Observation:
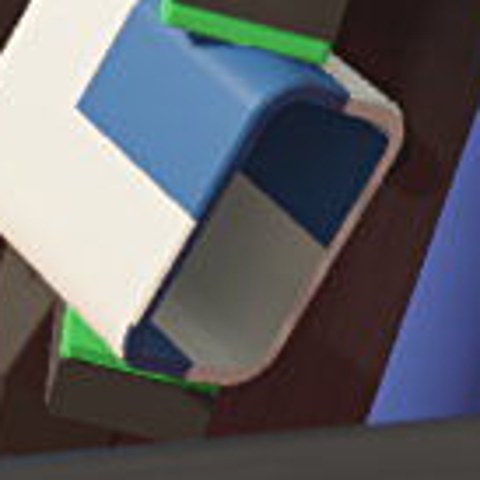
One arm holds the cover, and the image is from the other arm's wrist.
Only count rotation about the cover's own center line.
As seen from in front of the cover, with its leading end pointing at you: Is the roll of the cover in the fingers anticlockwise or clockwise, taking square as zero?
clockwise
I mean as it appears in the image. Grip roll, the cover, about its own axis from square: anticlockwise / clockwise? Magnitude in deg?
18 deg clockwise
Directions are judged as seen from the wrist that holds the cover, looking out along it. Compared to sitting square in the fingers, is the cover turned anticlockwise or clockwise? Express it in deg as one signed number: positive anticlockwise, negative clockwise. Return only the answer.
+18
